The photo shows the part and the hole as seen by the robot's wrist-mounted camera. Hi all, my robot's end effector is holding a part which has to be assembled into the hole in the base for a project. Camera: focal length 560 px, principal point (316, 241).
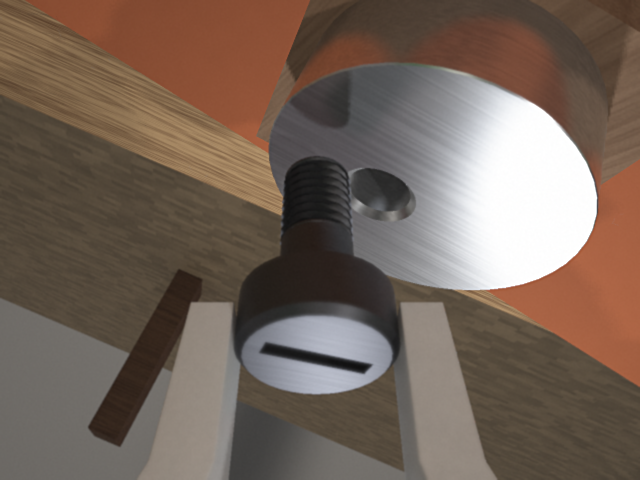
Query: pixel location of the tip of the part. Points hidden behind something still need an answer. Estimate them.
(316, 180)

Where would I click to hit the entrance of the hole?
(376, 196)

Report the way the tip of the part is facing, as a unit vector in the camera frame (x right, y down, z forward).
[0.00, -0.74, 0.67]

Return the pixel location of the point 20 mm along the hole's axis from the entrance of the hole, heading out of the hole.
(354, 255)

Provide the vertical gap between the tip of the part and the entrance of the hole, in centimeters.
1.16 cm

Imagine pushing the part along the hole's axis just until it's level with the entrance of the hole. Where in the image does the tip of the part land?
(332, 146)

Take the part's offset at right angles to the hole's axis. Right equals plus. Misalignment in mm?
-15.5 mm

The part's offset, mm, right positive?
-15.5 mm

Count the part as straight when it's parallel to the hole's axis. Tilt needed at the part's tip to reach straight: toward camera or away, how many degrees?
Toward, 13°

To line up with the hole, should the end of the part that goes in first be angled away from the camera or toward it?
toward

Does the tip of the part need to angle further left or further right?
Further right

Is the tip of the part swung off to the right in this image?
No.

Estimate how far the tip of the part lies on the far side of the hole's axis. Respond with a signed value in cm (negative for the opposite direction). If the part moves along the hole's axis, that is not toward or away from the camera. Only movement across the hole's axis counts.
-1.18

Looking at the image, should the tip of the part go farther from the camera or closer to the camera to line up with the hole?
Farther

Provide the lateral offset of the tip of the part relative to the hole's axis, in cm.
1.95 cm
